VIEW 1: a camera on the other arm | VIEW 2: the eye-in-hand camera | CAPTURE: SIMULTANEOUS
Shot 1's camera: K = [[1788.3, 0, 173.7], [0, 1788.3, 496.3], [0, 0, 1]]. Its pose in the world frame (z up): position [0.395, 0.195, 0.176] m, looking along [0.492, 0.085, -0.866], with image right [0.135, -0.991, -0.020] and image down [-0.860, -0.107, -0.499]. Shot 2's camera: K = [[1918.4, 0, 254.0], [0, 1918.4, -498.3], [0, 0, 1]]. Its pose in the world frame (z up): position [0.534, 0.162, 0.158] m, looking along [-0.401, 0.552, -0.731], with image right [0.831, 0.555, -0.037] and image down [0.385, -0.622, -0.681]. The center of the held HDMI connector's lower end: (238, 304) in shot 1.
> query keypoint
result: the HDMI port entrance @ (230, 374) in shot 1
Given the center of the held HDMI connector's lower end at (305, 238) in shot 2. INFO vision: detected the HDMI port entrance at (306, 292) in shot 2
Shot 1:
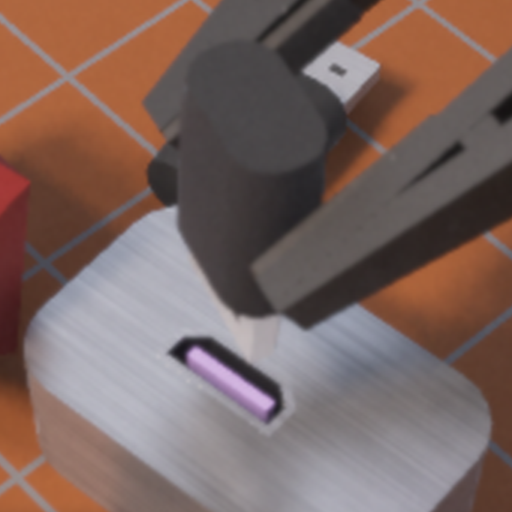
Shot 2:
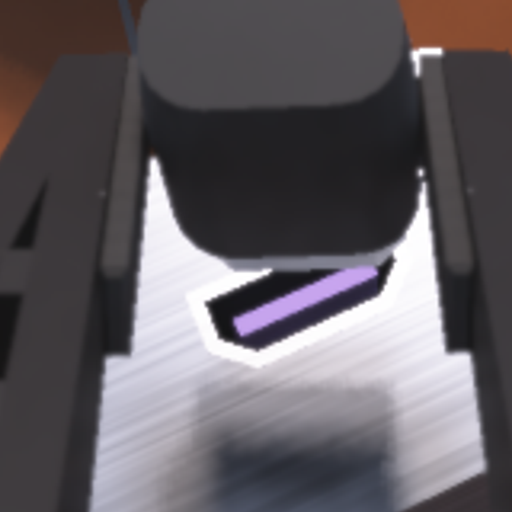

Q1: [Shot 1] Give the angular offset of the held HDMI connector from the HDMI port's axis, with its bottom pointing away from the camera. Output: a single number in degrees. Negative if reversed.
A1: 2
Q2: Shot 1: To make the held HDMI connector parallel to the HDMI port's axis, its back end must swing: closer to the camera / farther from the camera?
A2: farther
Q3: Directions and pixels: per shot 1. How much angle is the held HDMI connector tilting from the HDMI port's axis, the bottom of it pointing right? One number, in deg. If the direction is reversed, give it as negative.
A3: -2
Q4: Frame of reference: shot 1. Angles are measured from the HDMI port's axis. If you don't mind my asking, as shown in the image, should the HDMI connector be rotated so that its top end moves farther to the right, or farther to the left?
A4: Its top end should move 2° farther to the left.
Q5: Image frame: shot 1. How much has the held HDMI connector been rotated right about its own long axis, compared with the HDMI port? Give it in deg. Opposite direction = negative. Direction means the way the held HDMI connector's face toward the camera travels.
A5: -23
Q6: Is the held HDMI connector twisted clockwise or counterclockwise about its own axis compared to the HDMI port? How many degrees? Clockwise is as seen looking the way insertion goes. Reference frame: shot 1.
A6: 23° clockwise
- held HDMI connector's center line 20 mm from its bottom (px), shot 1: (248, 183)
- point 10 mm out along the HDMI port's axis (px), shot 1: (231, 320)
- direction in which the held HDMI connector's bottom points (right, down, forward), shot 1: [-0.02, 0.47, 0.88]
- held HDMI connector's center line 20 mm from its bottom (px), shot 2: (283, 114)
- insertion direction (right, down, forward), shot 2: [0.04, 0.68, 0.73]
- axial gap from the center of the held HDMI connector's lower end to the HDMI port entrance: 12 mm
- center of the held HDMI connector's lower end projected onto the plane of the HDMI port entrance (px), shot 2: (308, 303)
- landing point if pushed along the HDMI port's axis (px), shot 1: (236, 370)
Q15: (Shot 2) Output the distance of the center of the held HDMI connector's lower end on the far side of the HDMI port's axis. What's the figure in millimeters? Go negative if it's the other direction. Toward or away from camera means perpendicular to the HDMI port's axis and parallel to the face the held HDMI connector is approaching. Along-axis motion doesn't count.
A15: -1
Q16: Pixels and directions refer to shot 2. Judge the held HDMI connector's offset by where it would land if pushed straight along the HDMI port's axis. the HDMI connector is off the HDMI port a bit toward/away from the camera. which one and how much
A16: toward, 1 mm
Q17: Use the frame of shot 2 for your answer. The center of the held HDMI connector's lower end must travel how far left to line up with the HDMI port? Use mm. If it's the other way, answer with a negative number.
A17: 0
